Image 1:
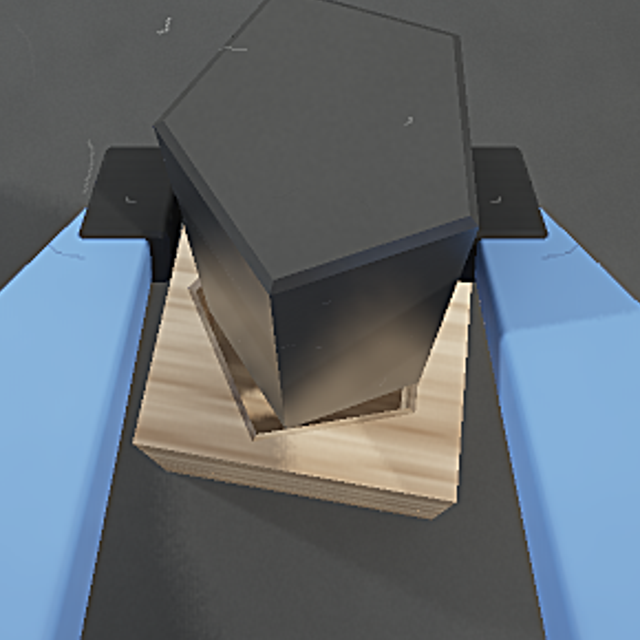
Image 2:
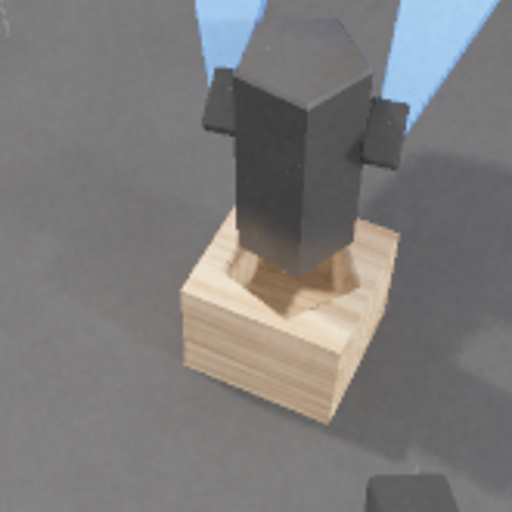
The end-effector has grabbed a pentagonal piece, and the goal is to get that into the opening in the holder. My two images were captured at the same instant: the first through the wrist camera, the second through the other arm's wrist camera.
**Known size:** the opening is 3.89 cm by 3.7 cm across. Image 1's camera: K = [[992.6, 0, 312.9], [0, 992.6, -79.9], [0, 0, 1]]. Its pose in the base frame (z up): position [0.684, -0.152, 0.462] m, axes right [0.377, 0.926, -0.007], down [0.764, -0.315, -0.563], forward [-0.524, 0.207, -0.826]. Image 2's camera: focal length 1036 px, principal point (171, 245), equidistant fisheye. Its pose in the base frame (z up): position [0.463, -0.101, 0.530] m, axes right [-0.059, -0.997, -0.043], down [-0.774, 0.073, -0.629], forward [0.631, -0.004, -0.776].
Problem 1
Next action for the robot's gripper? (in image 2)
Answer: Swing the pentagonal piece's rear end 2 degrees farther from the camera, pivoting on its tip. Turn it 9 degrees clockwise, as seen from its rear end. Shift the pentagonal piece 3 mm closer to the camera. Then guide it straight in.

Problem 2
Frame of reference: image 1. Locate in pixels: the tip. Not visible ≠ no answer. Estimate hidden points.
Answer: (322, 311)

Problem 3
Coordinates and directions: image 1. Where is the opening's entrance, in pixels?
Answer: (316, 309)

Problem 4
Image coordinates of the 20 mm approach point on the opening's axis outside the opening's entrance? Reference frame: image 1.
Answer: (315, 277)

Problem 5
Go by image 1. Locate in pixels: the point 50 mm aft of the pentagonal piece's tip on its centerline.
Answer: (326, 188)

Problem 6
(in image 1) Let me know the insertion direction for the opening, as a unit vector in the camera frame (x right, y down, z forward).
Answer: [0.01, 0.56, 0.83]

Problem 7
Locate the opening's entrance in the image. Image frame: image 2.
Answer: (293, 261)

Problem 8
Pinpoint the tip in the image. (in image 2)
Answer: (294, 230)

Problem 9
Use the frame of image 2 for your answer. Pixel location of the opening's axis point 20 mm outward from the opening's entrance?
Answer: (296, 217)

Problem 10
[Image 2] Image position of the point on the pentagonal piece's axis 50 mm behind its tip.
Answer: (299, 108)

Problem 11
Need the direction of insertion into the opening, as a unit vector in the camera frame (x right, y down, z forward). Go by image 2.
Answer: [0.04, 0.63, 0.78]

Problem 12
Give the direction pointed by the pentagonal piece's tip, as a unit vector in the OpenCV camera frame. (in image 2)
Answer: [0.06, 0.60, 0.80]

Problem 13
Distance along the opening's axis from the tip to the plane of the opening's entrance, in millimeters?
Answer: 11 mm

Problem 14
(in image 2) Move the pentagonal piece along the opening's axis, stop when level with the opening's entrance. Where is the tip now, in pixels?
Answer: (292, 253)

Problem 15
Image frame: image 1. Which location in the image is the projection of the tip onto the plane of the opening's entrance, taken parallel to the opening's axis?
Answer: (322, 327)

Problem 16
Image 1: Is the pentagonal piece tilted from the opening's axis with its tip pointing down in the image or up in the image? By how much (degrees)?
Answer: down, 2 degrees
